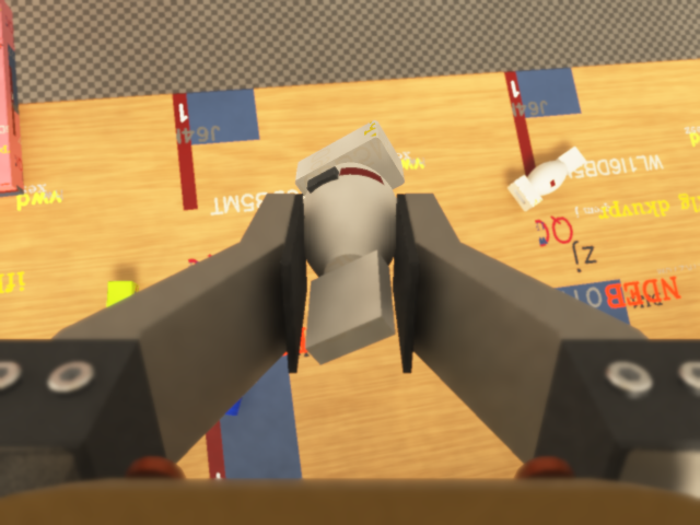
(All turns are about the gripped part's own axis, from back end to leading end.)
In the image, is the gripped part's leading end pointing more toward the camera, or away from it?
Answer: Away
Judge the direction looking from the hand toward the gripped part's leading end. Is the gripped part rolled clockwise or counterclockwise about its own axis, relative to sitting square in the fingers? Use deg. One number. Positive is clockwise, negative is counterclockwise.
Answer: -30.7
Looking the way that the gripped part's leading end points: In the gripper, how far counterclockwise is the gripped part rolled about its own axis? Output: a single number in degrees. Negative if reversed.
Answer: 30.7
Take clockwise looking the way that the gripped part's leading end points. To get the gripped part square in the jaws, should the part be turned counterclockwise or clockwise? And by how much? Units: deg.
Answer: Clockwise, 30.7 deg
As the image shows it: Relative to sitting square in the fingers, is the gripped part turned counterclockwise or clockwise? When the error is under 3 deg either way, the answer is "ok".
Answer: Counterclockwise
